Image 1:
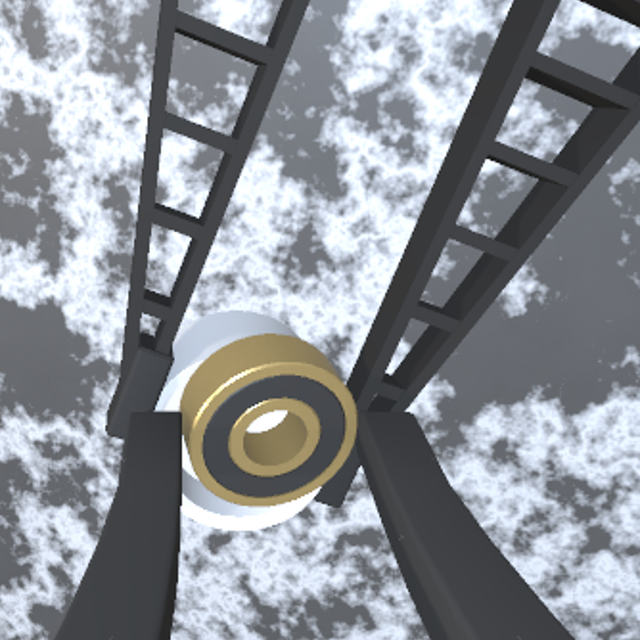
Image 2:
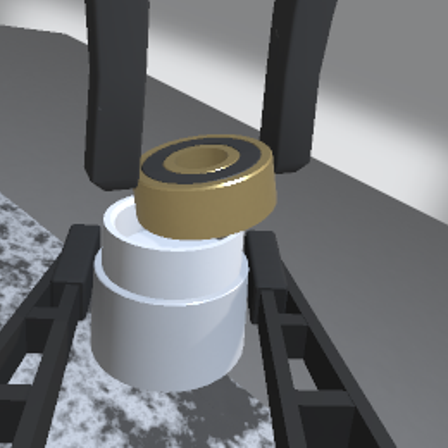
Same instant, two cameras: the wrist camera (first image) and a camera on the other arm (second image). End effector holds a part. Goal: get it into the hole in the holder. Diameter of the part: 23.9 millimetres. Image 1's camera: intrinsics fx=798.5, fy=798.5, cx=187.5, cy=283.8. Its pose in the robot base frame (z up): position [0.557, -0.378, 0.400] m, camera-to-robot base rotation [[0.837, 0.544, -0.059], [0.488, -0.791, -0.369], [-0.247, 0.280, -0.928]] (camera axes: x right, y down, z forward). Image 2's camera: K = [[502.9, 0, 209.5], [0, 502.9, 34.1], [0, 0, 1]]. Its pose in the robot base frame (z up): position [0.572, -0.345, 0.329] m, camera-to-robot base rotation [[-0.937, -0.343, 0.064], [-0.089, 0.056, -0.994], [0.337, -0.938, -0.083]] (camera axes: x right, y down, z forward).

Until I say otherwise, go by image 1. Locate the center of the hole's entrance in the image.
[241, 463]
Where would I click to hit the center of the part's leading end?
[259, 406]
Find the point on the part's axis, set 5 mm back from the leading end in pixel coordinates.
[269, 426]
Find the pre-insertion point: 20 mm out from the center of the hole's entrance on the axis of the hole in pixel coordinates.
[250, 551]
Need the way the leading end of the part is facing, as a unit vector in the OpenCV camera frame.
[-0.18, -0.42, 0.89]
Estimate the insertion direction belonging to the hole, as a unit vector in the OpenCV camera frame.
[0.00, -0.42, 0.91]
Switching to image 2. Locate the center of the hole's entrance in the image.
[174, 216]
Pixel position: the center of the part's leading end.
[206, 202]
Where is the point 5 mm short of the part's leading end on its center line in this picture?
[203, 174]
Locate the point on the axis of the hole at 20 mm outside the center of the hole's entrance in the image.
[179, 121]
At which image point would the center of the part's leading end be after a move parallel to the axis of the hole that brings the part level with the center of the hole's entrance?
[203, 261]
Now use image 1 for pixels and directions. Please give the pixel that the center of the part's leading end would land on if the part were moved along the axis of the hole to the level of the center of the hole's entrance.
[254, 368]
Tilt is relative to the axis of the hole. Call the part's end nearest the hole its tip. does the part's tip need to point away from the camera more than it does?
yes
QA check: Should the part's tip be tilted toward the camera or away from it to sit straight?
The tip should be tilted 2° away from the camera.
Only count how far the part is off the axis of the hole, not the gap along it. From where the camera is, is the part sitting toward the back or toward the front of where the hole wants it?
front
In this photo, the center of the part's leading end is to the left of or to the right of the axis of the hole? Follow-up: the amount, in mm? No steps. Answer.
Right, 4 mm
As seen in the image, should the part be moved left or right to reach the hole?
Left
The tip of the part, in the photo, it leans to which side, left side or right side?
left
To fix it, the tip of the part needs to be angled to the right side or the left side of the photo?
It needs to be angled to the right side.
